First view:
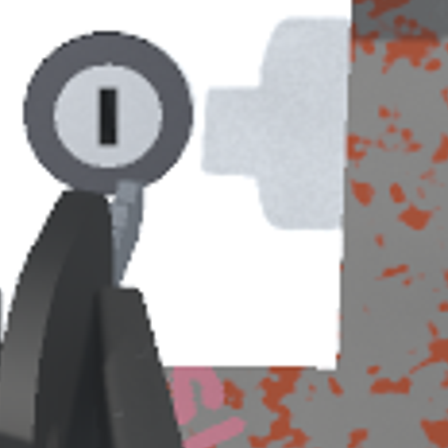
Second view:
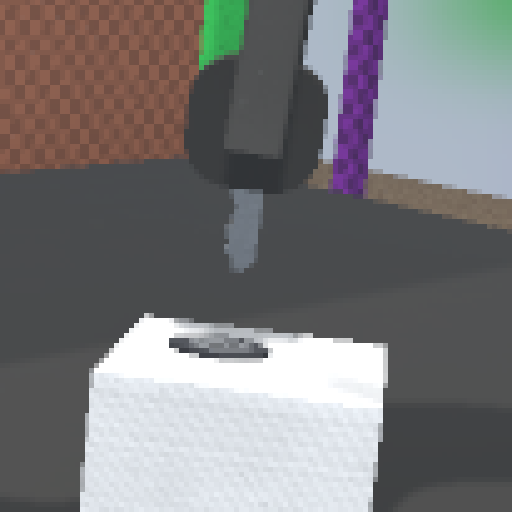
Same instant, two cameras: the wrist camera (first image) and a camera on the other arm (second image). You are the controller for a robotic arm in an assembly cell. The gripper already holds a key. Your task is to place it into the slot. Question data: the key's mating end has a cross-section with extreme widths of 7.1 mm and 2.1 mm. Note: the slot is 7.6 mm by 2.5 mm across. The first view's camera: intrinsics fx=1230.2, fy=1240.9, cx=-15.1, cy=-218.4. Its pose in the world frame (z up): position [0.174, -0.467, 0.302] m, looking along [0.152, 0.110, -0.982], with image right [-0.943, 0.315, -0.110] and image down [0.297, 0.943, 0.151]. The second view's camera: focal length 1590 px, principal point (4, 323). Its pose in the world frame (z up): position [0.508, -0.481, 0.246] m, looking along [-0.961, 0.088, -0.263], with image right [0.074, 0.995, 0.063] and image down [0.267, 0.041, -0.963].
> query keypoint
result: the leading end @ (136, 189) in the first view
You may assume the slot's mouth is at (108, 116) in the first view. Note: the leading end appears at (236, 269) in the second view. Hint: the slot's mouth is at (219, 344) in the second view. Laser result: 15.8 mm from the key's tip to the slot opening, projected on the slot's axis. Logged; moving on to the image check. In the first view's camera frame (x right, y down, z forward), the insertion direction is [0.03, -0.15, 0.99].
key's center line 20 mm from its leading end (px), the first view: (93, 293)
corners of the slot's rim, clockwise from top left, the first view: (98, 86), (118, 86), (117, 145), (97, 145)
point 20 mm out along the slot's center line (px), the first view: (121, 195)
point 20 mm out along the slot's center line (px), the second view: (230, 249)
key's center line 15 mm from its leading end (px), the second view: (245, 203)
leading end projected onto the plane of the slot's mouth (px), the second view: (228, 343)
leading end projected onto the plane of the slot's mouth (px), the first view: (124, 128)
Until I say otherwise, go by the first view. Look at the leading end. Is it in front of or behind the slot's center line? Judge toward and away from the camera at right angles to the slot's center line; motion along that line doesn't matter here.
behind
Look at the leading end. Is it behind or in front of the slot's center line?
behind
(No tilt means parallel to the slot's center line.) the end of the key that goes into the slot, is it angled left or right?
right
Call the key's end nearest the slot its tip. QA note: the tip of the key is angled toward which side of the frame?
Right
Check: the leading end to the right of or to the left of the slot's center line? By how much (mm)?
2 mm right
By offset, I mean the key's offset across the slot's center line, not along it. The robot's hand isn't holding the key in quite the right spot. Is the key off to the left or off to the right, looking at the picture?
It's off to the right.
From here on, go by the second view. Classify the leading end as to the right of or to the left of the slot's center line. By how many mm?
2 mm right
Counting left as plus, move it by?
2 mm
